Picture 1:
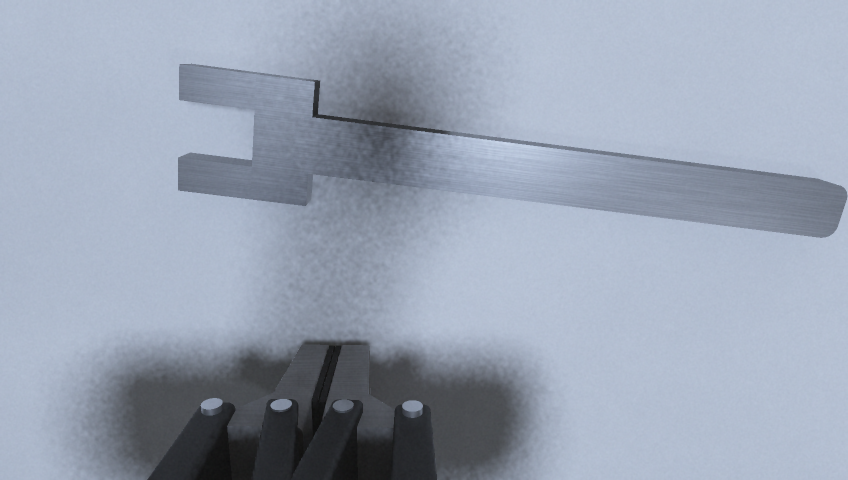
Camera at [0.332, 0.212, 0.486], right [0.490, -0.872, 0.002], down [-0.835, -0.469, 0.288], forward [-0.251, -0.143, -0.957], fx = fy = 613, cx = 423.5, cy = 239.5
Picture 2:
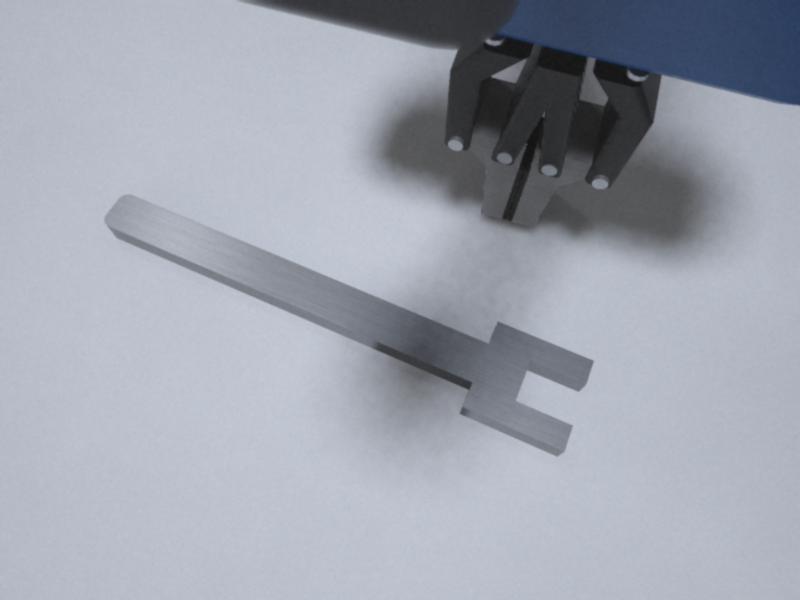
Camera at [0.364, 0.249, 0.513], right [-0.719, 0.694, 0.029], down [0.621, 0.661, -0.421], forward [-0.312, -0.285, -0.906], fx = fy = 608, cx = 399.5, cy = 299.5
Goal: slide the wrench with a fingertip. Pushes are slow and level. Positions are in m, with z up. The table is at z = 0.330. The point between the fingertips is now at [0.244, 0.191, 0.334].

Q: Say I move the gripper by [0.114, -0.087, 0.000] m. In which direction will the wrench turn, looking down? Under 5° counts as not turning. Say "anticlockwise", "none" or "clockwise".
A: anticlockwise
